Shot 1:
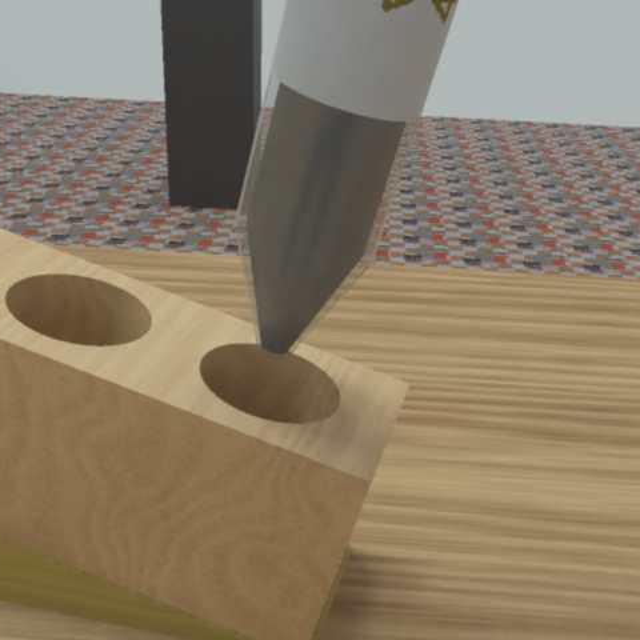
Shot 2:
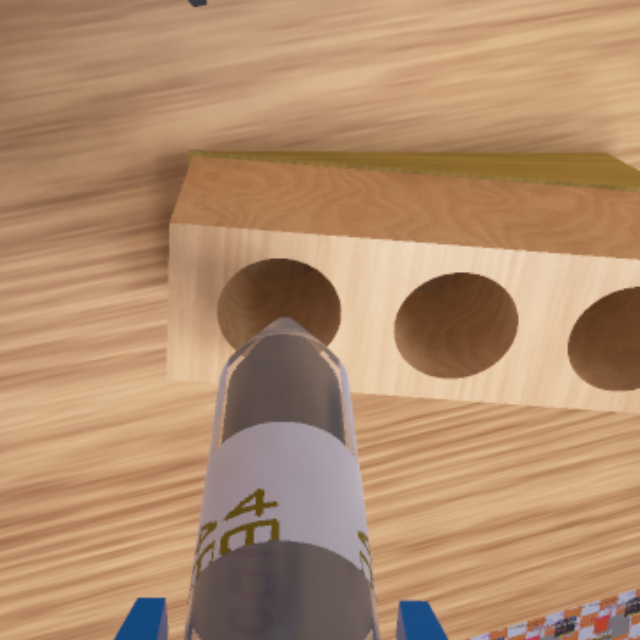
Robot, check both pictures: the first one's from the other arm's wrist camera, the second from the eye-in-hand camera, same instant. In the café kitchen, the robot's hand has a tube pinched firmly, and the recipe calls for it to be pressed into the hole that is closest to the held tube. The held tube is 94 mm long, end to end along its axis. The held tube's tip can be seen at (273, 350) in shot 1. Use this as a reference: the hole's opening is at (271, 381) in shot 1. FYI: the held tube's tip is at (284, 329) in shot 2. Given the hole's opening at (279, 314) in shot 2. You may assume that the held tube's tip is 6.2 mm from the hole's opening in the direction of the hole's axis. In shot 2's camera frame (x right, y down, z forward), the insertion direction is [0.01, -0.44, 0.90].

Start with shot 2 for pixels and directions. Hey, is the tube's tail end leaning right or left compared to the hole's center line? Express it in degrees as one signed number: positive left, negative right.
0
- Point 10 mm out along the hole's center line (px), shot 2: (278, 338)
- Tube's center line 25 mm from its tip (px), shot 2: (283, 401)
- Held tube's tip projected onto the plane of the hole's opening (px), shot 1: (265, 379)
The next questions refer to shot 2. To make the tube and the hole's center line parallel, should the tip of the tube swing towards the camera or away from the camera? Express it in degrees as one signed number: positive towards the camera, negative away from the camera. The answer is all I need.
0
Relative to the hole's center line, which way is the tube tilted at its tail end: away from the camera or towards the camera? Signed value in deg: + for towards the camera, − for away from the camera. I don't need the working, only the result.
0
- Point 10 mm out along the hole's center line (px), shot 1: (284, 334)
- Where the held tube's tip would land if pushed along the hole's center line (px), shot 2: (284, 314)
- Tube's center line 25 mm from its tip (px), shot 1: (309, 221)
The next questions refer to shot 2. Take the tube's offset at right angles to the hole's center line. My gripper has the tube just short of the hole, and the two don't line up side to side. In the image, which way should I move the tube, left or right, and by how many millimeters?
Left, 1.2 mm
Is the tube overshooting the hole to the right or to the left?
right
